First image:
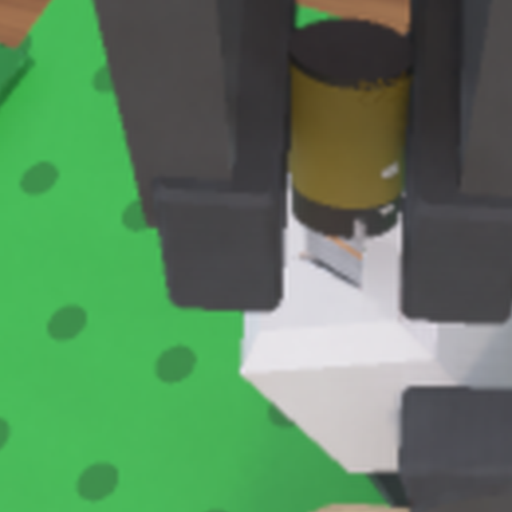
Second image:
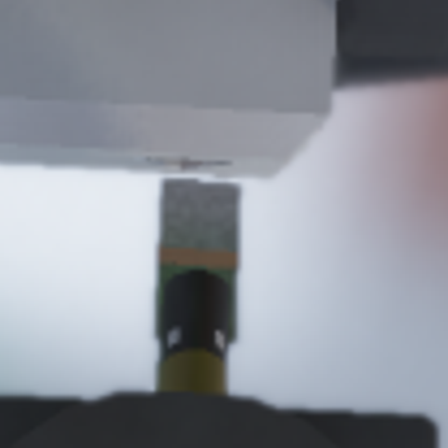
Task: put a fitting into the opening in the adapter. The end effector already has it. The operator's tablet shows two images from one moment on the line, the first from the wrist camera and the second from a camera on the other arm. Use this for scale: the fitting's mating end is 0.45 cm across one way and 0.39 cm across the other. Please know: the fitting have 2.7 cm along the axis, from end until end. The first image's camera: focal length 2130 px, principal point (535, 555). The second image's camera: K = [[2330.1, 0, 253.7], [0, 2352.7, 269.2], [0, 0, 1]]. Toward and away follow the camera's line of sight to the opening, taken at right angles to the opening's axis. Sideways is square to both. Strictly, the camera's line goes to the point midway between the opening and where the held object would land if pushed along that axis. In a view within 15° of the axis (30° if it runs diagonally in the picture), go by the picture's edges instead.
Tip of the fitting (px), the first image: (343, 254)
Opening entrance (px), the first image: (340, 252)
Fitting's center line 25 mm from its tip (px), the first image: (351, 67)
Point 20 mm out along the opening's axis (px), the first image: (223, 115)
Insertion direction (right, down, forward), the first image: [0.26, 0.28, 0.92]
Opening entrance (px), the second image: (183, 163)
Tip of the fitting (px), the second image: (199, 190)
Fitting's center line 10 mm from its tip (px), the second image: (192, 360)
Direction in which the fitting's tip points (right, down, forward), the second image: [0.02, -0.90, 0.44]
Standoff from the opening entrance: 1.5 mm
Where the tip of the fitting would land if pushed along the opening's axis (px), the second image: (200, 162)
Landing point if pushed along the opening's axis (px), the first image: (351, 263)
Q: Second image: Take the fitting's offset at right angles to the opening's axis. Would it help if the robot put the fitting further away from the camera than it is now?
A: Yes
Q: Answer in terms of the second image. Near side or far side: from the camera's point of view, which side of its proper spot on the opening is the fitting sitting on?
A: Near side
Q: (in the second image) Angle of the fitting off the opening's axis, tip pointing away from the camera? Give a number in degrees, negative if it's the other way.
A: 21
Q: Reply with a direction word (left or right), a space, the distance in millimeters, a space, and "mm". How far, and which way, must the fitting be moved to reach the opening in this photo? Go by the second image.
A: left 0.9 mm
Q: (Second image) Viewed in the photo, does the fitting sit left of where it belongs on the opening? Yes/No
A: No
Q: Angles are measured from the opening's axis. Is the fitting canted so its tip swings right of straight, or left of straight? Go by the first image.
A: Left
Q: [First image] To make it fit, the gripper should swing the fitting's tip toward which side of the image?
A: Right
